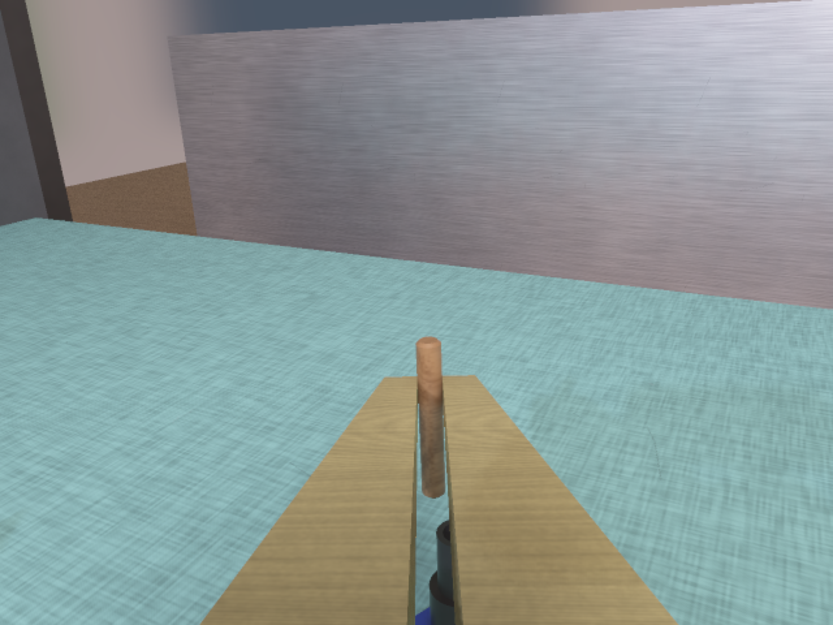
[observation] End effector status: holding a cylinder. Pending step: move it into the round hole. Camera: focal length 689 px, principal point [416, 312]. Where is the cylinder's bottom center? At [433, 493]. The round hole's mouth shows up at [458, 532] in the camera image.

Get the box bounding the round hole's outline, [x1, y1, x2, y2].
[442, 522, 474, 543]
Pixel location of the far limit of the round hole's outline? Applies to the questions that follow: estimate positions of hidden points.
[457, 522]
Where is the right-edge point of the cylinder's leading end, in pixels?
[442, 493]
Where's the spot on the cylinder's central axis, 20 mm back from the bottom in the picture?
[430, 412]
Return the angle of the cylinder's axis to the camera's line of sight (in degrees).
55
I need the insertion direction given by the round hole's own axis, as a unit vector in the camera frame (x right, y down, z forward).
[0.03, 0.93, 0.36]
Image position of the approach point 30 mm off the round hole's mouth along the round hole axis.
[456, 414]
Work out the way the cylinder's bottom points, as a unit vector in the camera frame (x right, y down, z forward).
[0.04, 0.94, 0.34]
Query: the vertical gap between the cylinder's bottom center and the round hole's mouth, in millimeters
10.4
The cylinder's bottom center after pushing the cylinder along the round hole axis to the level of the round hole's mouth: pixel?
[435, 532]
